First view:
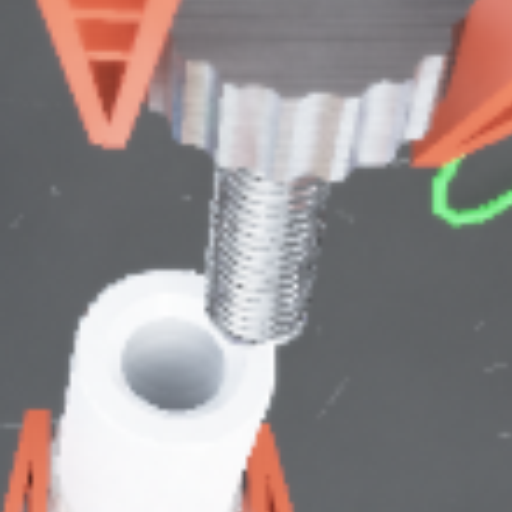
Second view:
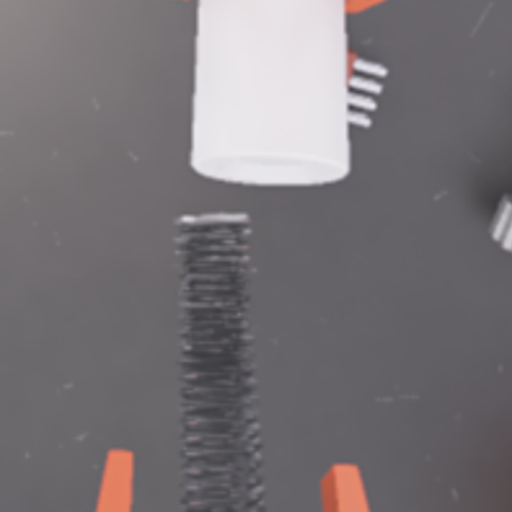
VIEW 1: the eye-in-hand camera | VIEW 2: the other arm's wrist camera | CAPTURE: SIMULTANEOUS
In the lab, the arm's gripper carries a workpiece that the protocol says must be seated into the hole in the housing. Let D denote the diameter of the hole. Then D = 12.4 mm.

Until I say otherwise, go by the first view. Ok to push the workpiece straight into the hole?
No. Tilt the workpiece's back end 5.2° right, pivoting on its tip. Move the workpiece 0.0072 m left and 0.0049 m to the near side. Then slide it straight in.
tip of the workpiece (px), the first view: [254, 306]
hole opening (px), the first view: [175, 355]
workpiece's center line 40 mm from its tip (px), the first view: [287, 75]
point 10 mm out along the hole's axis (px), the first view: [186, 312]
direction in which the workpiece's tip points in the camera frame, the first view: [0.02, 0.62, 0.78]
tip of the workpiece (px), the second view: [211, 217]
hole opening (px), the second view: [269, 170]
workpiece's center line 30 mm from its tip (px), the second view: [220, 439]
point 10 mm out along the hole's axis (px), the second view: [268, 238]
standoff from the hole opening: 0.0071 m
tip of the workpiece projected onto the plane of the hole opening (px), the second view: [213, 170]
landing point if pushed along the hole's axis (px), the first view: [245, 337]
